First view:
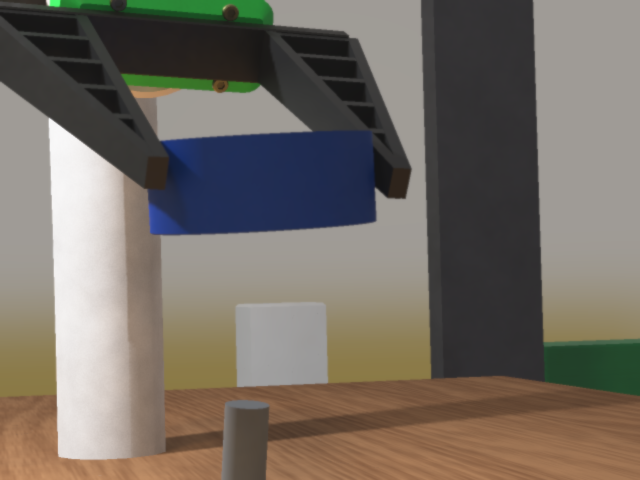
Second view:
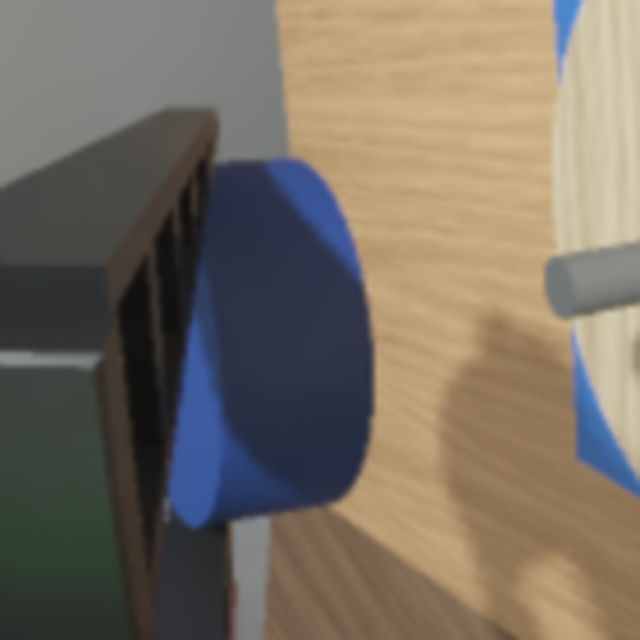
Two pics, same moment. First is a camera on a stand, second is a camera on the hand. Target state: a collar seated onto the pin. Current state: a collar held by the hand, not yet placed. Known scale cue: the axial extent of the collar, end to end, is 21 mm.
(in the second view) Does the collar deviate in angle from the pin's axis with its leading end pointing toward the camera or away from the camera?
Away
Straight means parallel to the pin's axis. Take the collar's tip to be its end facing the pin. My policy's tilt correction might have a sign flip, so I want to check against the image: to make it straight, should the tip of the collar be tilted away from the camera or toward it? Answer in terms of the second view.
The tip should be tilted toward the camera.
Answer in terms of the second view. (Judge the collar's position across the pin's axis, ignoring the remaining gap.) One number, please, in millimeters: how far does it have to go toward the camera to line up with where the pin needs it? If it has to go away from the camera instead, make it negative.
+2.8 mm
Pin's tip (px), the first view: (247, 404)
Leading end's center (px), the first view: (263, 227)
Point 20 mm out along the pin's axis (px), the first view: (251, 322)
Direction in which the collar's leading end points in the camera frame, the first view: [0.05, 1.00, 0.05]
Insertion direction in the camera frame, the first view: [-0.05, 1.00, 0.07]
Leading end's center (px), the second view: (302, 332)
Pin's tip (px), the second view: (559, 288)
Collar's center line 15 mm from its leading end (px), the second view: (209, 342)
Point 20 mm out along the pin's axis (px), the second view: (448, 308)
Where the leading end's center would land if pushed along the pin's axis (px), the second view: (551, 287)
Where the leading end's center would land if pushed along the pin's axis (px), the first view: (255, 406)
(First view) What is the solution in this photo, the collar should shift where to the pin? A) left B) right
A
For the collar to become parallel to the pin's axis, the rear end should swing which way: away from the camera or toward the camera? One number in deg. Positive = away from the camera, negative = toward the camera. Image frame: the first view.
-1
